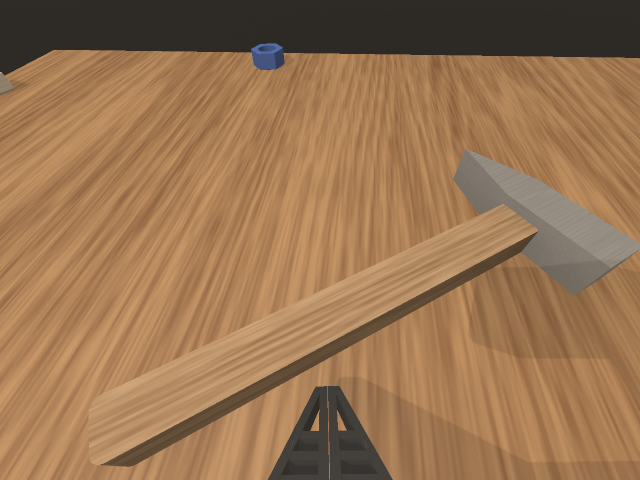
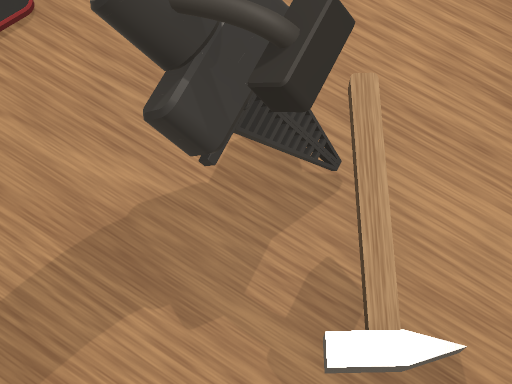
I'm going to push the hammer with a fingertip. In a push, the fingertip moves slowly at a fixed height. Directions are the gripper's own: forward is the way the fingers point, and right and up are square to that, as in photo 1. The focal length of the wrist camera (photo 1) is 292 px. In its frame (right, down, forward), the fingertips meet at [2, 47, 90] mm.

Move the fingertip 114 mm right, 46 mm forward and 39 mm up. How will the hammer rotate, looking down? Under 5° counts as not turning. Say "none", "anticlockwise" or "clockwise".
anticlockwise
